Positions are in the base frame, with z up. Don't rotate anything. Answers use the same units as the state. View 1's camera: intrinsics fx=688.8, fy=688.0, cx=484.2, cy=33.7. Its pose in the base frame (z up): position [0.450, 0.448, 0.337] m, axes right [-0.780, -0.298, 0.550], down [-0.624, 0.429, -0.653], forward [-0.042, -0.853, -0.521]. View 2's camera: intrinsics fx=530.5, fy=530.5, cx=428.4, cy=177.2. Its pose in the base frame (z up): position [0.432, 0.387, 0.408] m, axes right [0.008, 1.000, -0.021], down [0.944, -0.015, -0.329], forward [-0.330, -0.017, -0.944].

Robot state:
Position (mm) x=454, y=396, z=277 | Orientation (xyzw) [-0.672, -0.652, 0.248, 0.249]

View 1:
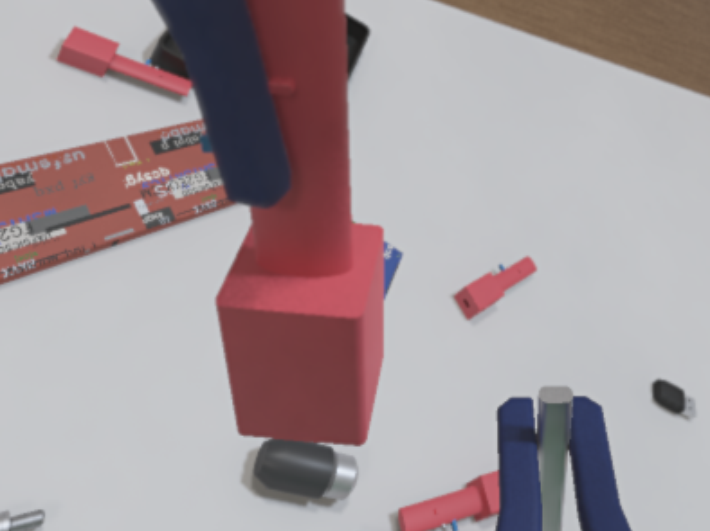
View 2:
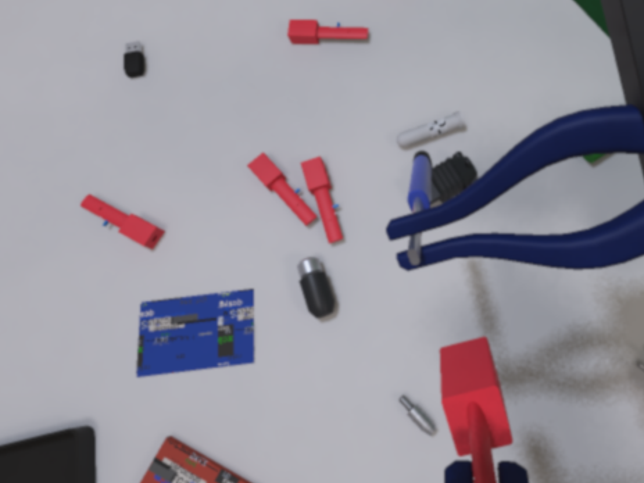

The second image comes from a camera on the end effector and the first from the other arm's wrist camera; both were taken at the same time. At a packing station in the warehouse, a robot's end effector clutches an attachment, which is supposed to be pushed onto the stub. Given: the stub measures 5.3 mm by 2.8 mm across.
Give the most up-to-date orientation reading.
[-0.672, -0.652, 0.248, 0.249]

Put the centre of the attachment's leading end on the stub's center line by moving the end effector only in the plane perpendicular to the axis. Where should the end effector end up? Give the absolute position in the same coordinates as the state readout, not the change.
x=429, y=380, z=295

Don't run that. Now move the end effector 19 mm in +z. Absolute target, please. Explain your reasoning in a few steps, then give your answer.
Now at x=454, y=396, z=277
Move by x=0, y=0, z=19
x: 454 + 0 = 454
y: 396 + 0 = 396
z: 277 + 19 = 296
Final answer: x=454, y=396, z=296
